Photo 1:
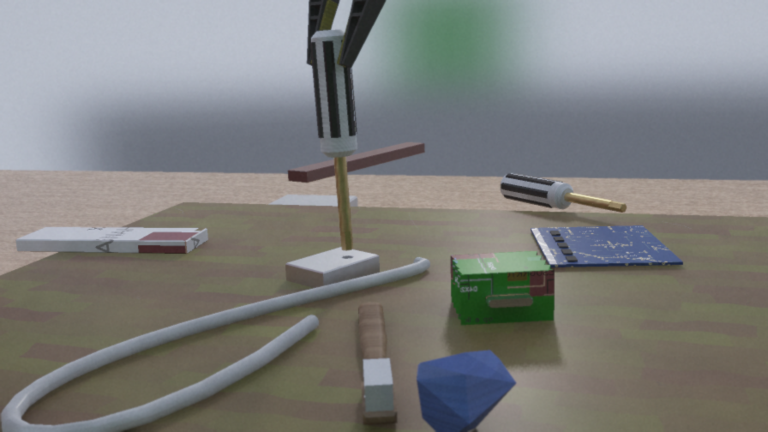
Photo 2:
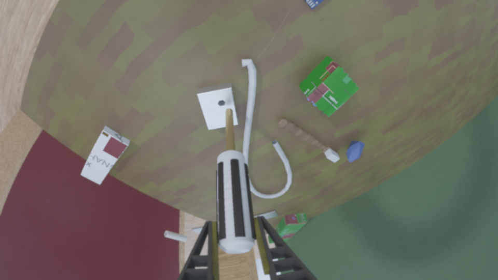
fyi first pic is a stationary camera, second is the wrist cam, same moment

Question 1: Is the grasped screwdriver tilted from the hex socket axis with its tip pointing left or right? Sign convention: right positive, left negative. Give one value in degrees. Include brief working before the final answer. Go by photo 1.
Tip at x=347, y=249
50 mm back along its center line: x=339, y=152
If it were straight, that would be at x=343, y=152
The difference has a component of 3.6 px left
At about 2.01 px/mm, that's 3.6 / 2.01 = 1.8 mm
Its rear end leans asin(1.8 / 50) = 2° that way, so its tip points right
So: +2

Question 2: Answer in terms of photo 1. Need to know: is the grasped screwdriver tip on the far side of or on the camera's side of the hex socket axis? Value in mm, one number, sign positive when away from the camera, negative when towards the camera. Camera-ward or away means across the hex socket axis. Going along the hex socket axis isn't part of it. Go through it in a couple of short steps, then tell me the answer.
Photo 1: tip at x=347, y=249, hex socket at x=347, y=257
Photo 2: tip at x=229, y=110, hex socket at x=221, y=103
Let g be the gap along the axis, d the offset away from photo 1's camera, and s the offset to the right in photo 1
s ≈ 0.3 mm
In photo 1 it looks 3.7 mm out along the axis: 0.96 g + 0.27 d = 3.7
In photo 2 it looks 5.7 mm across the axis (right is positive): -0.81 d + 0.59 s = 5.7
Solving: g = 5.8 mm, d = -6.8 mm
So: -6.8

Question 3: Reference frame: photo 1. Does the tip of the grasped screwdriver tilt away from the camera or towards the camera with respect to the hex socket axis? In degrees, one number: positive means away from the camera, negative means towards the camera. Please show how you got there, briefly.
If it were straight, the grasped screwdriver would be seen about 75° from end-on
It's seen about 77° from end-on
Its rear end leans 77 - 75 = 2° away from the camera, so its tip points towards the camera
So: -2

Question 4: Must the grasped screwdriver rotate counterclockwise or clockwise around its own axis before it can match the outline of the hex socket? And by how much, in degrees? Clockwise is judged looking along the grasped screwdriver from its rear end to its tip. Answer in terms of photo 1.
Can't tell exactly from this view: somewhere between 31 deg clockwise and 3 deg counterclockwise. I'd look again from closer, or from another side.
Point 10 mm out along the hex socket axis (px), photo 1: x=346, y=238
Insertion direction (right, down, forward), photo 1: [0.04, 0.98, 0.22]
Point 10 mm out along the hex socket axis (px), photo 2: x=222, y=110
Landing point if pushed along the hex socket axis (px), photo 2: x=228, y=106
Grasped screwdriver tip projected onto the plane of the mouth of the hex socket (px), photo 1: x=348, y=260
